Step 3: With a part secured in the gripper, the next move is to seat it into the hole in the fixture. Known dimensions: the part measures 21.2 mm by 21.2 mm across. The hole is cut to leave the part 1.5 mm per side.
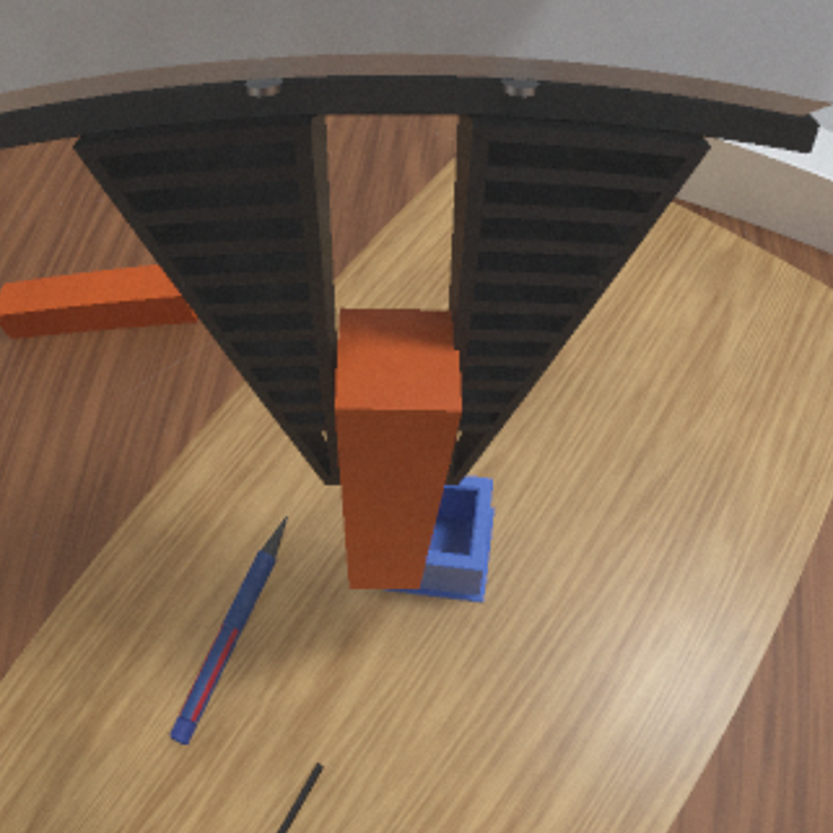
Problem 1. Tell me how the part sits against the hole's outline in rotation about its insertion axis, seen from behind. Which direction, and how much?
Counterclockwise, 8.9 degrees
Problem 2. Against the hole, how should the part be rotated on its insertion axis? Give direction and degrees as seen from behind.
Clockwise 8.9°
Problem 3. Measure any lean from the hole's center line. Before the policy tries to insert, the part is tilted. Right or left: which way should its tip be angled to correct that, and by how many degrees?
Right, 5.8 degrees
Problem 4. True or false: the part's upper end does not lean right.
false
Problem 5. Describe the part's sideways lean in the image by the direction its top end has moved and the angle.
Right, 5.8°
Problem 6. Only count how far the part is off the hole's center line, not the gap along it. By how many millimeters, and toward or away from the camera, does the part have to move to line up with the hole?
20.0 mm away from the camera.
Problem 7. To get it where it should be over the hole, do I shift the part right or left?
right
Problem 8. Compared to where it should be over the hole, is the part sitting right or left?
left
